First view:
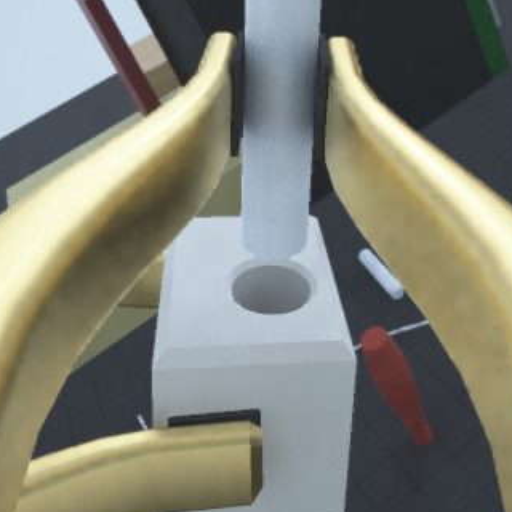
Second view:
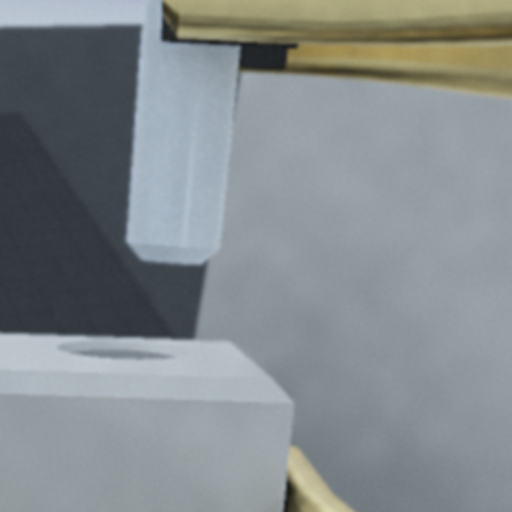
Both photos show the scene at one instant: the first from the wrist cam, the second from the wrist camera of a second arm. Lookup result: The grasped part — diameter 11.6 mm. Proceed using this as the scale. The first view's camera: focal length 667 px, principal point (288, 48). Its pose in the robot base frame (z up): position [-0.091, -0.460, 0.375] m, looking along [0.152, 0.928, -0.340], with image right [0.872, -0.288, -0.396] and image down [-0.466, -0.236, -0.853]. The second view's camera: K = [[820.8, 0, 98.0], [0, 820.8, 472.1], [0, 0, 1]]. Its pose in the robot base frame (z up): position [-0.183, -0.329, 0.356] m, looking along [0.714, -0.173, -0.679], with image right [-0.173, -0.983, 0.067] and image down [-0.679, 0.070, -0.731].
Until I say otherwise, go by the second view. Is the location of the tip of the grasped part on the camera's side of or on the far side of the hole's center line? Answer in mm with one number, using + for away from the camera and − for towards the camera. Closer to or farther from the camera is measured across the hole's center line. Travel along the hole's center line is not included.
-0.1

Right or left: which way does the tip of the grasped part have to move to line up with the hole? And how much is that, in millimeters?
Left, 5.6 mm

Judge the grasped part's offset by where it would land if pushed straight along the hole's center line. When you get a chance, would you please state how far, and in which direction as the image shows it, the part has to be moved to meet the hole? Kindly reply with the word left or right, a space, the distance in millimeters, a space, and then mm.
left 5.6 mm

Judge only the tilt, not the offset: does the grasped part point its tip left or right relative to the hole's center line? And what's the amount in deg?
Left, 2°

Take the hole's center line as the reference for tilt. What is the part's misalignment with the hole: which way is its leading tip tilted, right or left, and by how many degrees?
Left, 2 degrees

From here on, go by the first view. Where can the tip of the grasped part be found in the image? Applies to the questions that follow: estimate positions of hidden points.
(273, 248)

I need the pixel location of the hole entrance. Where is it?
(271, 283)

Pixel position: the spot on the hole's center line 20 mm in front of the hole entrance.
(274, 189)

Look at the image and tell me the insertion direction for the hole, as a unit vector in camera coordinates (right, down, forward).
[-0.04, 0.96, 0.29]

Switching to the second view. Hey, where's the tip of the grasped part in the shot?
(171, 261)

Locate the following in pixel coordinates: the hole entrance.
(123, 349)

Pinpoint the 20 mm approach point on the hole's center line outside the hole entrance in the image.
(130, 188)

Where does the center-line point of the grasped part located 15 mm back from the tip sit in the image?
(182, 134)

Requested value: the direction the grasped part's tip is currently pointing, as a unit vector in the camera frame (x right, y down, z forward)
[-0.06, 0.95, 0.29]

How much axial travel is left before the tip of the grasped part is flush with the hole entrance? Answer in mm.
11.4 mm

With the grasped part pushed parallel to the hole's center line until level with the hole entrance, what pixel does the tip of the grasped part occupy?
(166, 351)

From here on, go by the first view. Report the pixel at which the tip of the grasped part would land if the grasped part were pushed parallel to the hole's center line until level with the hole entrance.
(271, 303)
